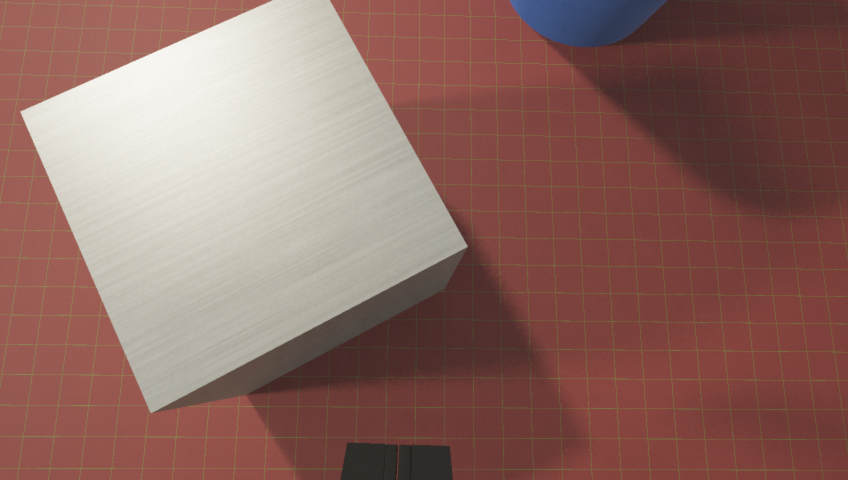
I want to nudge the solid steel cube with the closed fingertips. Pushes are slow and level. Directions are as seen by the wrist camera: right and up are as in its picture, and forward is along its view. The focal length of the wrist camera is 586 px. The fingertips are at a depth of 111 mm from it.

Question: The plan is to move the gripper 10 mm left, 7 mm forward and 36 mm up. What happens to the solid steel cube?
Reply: It slides, and turns counterclockwise by about 5° (seen from above).

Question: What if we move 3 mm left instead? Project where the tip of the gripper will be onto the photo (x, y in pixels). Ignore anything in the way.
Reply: (382, 464)

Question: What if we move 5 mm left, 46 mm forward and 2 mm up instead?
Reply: (386, 389)
